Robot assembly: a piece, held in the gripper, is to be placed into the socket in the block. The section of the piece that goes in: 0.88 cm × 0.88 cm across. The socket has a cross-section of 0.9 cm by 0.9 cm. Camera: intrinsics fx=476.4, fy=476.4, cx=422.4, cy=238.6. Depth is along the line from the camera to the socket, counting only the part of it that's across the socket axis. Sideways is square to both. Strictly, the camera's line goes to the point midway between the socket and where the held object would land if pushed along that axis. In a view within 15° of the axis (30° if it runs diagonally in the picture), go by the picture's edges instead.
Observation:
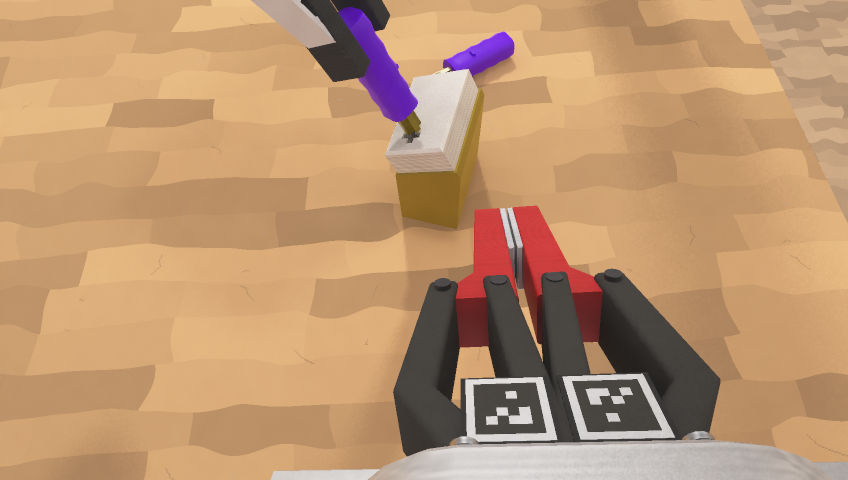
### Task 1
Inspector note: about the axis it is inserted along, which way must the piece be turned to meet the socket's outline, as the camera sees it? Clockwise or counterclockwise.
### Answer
counterclockwise
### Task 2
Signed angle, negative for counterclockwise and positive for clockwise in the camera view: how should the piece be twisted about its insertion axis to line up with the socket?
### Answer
-29°
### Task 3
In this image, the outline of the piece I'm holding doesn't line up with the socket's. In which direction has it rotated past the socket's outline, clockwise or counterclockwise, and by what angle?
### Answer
Clockwise, 29°.
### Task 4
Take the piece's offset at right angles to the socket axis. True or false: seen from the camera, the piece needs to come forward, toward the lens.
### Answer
True
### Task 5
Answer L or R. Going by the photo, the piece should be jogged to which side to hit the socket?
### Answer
L
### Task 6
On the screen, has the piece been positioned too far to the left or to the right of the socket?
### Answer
It has been positioned too far to the right.
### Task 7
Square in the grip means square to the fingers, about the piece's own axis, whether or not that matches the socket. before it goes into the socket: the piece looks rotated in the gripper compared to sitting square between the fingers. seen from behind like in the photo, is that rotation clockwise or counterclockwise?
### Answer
clockwise
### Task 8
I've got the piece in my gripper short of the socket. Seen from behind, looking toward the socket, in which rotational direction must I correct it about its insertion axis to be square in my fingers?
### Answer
Counter-clockwise
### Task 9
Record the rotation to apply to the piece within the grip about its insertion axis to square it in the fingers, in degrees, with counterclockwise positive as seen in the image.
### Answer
+29°
